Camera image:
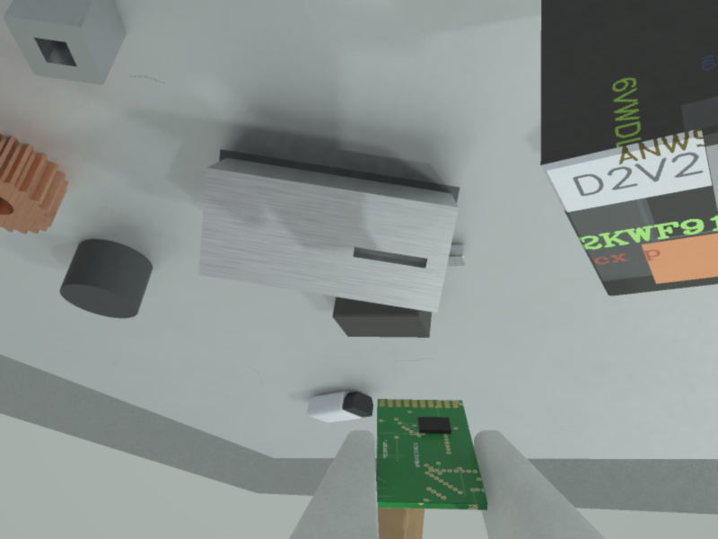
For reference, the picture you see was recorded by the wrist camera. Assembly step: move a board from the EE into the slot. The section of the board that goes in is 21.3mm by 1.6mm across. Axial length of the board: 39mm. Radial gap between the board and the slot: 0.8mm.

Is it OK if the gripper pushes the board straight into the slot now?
No. Turn the board 8.5° clockwise, as seen from its tail end. Shift the board 6 mm left and 25 mm to the near side. Then push it straight in.
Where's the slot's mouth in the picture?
(390, 257)
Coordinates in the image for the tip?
(419, 402)
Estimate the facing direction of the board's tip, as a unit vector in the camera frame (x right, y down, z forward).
[0.04, -0.30, 0.95]
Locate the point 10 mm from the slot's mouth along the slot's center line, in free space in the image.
(390, 267)
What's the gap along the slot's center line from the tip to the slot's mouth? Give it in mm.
45 mm
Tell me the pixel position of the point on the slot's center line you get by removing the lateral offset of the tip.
(389, 309)
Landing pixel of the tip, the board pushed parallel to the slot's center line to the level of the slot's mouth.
(413, 332)
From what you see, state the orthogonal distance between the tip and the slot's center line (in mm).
26 mm
